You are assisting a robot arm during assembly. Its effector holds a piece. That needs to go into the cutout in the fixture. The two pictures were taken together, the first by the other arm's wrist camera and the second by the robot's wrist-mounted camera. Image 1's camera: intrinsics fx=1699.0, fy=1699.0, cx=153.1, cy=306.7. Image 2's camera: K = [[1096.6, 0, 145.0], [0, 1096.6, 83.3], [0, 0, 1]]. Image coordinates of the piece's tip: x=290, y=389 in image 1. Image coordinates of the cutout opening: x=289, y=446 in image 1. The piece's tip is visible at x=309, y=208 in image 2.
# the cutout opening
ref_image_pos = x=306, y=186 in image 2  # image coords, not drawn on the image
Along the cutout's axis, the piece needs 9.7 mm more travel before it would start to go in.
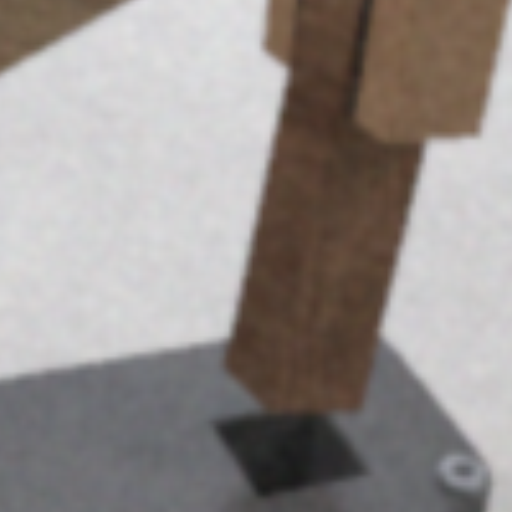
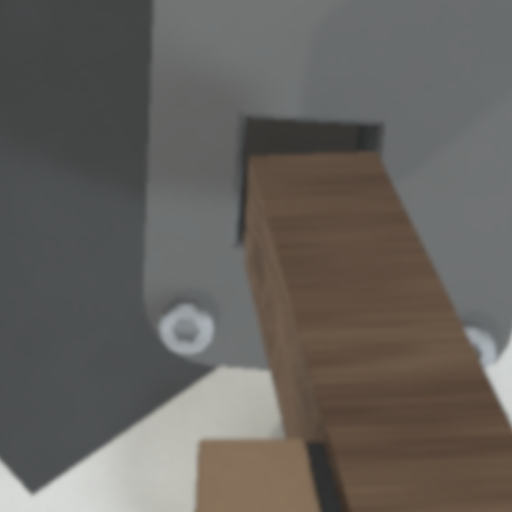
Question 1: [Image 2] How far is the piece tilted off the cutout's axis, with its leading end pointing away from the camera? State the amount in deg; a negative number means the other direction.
-13.7
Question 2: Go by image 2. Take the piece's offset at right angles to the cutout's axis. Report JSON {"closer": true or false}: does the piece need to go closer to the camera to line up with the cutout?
{"closer": false}
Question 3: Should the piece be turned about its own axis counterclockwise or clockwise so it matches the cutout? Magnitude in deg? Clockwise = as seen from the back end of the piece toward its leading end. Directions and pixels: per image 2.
clockwise, 1.6 degrees
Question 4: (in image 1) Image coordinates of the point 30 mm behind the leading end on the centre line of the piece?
x=341, y=170
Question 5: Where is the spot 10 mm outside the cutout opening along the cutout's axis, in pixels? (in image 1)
x=296, y=386
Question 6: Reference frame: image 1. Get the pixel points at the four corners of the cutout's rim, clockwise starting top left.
x=213, y=422, x=318, y=402, x=367, y=472, x=258, y=494
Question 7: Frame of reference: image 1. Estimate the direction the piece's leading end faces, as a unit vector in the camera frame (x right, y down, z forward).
[-0.18, 0.92, 0.34]
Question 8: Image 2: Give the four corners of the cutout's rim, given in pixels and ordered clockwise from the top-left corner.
x=243, y=117, x=379, y=126, x=368, y=253, x=235, y=243
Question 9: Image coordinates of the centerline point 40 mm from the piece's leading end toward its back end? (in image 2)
x=411, y=498
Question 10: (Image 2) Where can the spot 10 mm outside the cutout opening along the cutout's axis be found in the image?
x=308, y=216
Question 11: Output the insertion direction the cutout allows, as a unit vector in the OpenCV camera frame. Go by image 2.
[0.12, -0.24, 0.96]
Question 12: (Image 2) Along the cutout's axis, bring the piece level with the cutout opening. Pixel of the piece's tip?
x=307, y=179
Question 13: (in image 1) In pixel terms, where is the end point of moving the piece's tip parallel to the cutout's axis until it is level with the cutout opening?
x=284, y=447
